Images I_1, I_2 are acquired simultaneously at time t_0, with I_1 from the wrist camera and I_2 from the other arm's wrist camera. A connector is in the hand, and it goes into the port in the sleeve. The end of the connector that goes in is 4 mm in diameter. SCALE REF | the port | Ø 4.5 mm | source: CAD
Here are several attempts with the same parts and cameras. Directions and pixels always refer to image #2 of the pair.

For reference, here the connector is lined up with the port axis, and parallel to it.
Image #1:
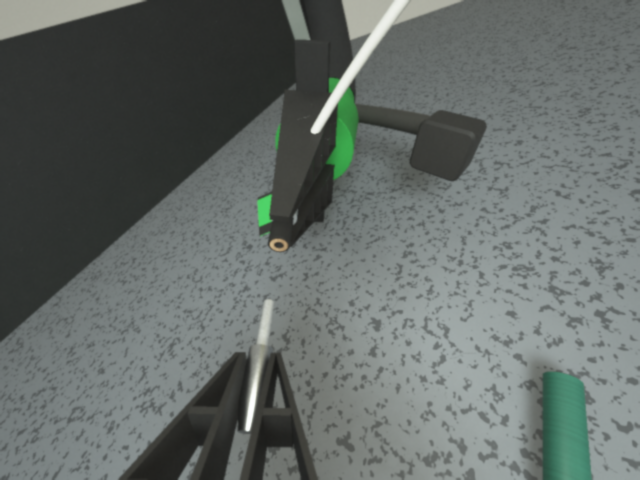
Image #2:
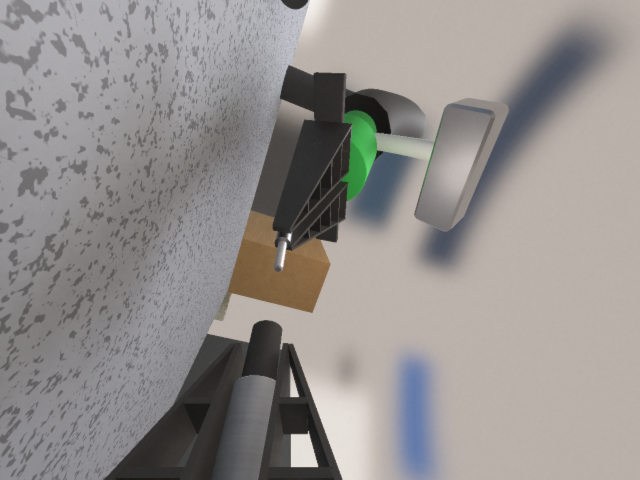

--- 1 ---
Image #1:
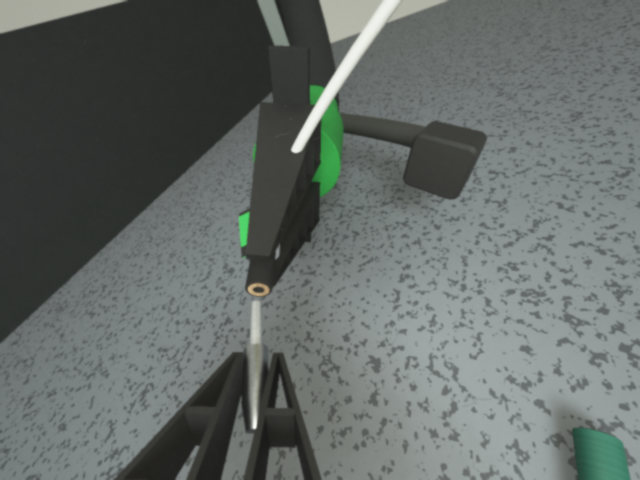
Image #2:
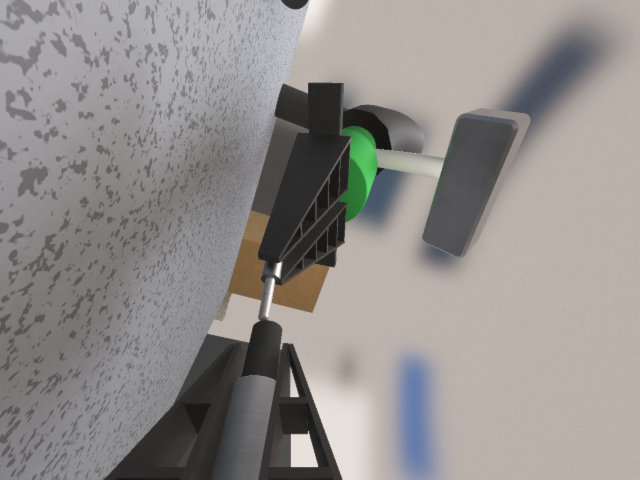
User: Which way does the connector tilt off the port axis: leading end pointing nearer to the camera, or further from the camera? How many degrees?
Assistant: further, 7°
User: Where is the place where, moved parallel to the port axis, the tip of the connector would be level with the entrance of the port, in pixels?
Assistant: x=261, y=329

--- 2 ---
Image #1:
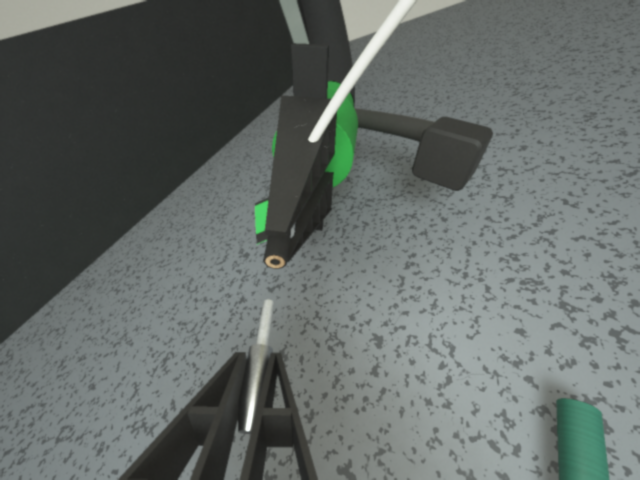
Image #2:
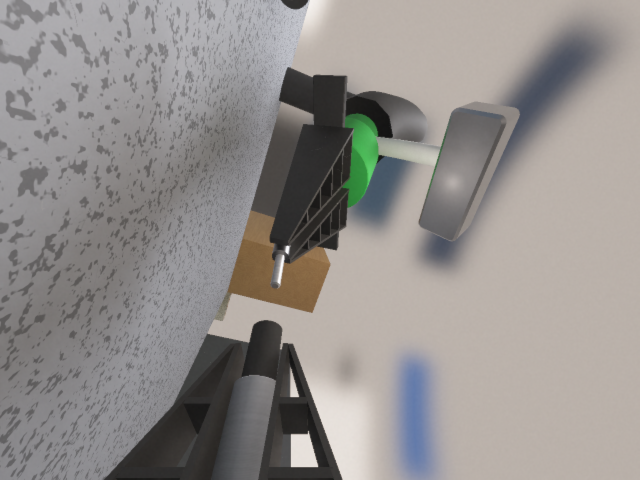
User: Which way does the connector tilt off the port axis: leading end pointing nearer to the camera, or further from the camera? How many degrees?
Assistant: 0°
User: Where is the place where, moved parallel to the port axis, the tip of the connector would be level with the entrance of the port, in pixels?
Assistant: x=267, y=327
